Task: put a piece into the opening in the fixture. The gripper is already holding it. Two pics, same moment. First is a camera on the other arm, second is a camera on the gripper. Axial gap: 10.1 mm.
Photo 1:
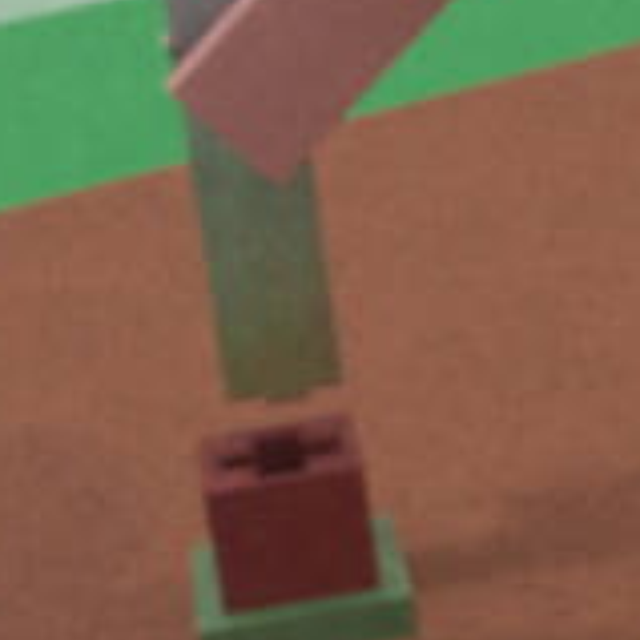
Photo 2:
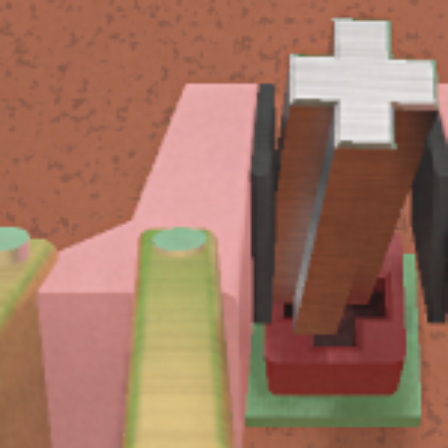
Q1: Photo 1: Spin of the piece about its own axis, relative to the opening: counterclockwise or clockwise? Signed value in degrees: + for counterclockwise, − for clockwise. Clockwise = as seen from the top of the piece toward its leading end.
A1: 0.0
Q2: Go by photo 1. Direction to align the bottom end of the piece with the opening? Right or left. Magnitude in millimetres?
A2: Left, 2.2 mm
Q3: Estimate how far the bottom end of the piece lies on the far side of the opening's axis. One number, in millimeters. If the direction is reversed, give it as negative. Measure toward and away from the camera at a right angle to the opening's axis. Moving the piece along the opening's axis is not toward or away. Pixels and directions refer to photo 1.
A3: -3.3
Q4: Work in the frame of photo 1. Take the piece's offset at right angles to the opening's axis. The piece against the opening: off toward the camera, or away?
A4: toward the camera
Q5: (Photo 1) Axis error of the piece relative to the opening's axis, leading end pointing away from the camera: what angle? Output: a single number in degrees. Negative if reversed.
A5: -4.5
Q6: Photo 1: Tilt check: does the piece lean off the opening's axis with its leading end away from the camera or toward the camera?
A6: Toward
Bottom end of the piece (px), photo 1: (284, 388)
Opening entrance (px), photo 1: (278, 451)
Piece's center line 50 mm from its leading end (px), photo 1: (228, 17)
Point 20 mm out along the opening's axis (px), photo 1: (255, 313)
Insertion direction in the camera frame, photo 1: [0.13, 0.94, 0.31]
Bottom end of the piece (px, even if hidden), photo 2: (314, 285)
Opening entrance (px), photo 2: (334, 295)
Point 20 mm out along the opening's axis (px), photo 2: (337, 245)
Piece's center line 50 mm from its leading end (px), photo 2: (351, 131)
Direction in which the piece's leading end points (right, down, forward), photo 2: [-0.08, 0.42, 0.90]
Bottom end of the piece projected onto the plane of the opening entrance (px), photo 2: (313, 308)
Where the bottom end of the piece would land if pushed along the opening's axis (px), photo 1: (295, 457)
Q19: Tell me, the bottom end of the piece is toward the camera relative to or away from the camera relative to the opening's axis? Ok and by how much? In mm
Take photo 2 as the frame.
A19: Toward, 2.3 mm
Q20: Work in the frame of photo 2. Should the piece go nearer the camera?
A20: No
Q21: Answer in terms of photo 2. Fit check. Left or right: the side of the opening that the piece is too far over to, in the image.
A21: Left
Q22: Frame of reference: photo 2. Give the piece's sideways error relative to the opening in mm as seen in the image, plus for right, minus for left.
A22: -3.2 mm
